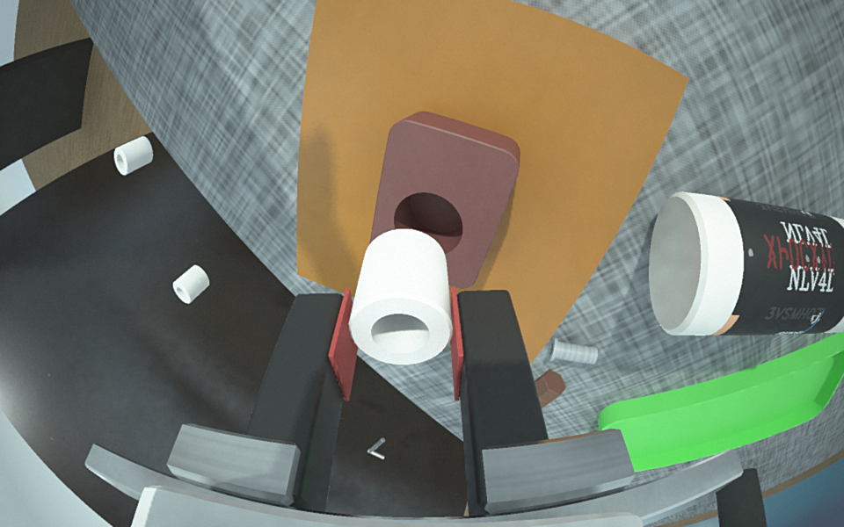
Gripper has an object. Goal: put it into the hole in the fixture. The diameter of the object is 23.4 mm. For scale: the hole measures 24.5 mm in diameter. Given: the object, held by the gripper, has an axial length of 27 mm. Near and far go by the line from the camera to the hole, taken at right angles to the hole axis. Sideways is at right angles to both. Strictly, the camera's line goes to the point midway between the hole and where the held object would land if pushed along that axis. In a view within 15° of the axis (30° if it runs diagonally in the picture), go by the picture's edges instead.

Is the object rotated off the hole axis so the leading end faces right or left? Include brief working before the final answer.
Leading end at (405, 265)
20 mm back along its center line: (401, 314)
If it were straight, that would be at (378, 310)
The difference has a component of 21.6 px right
At about 4.2 px/mm, that's 21.6 / 4.2 = 5.1 mm
Its rear end leans asin(5.1 / 20) = 15° that way, so its leading end points left
=> Left

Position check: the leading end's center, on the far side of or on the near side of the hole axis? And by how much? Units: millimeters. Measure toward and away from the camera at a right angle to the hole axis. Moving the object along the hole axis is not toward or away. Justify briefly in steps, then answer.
Leading end at (405, 265), hole at (427, 225)
Gap along the axis ≈ 24.0 mm
Pushed straight in, it lands at (427, 226)
Its miss has a component of 0.6 px to the far side
Scale that way ≈ 2.5 px/mm
Offset = 0.6 / 2.5 = 0.2 mm
=> Far side, 0.2 mm

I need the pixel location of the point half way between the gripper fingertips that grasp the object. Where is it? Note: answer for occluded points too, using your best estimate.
(402, 313)

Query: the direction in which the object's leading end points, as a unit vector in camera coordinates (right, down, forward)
[0.00, -0.58, 0.82]

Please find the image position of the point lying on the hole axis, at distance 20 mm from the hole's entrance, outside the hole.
(409, 256)

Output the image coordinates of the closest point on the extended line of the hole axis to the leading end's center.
(404, 264)

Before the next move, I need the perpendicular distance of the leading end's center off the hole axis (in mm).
0.3 mm
